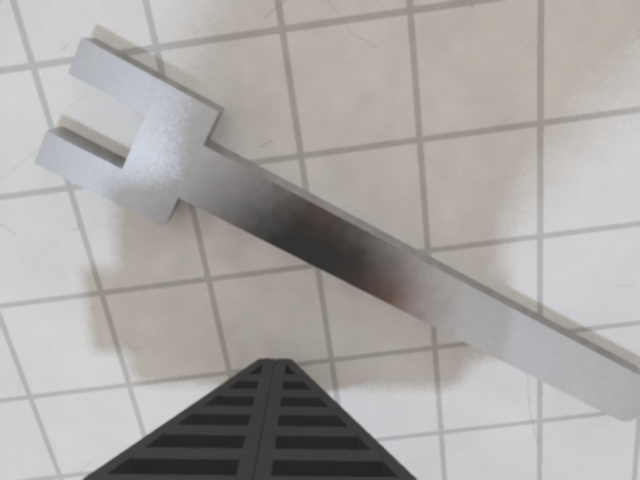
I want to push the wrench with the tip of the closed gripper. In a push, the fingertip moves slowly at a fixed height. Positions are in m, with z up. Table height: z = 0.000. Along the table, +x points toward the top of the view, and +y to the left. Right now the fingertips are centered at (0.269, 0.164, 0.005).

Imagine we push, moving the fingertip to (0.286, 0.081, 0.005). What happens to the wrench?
It slides, and turns counterclockwise by about 15° (seen from above).

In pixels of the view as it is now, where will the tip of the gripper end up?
(566, 329)

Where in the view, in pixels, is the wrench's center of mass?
(354, 250)

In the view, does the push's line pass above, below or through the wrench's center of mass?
Below it
